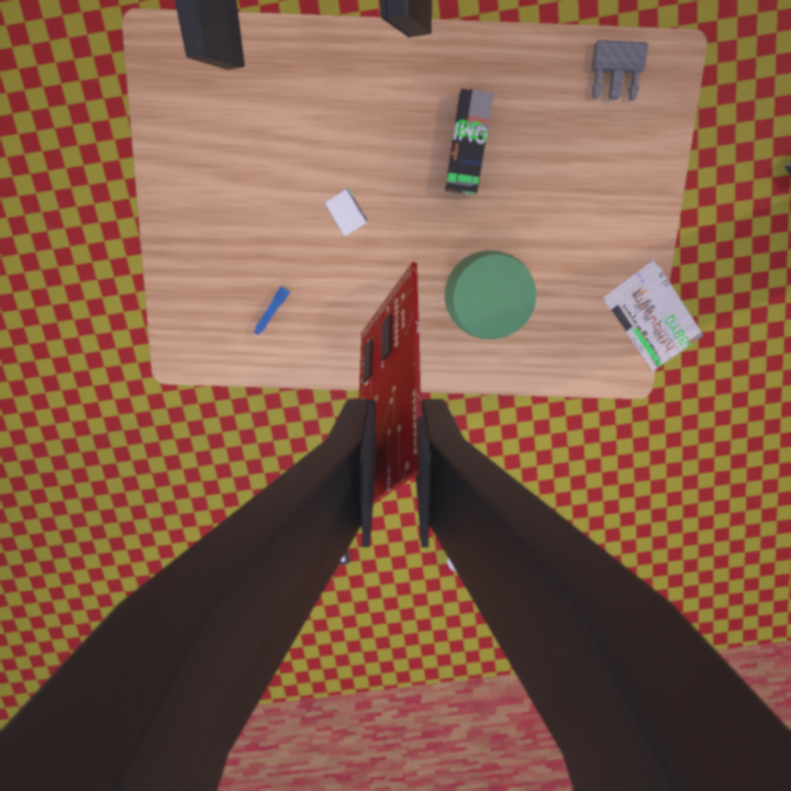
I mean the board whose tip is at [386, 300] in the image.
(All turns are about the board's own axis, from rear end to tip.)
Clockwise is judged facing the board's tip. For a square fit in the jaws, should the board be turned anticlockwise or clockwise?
Clockwise
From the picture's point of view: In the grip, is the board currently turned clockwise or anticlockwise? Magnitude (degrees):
Clockwise, 26.2 degrees
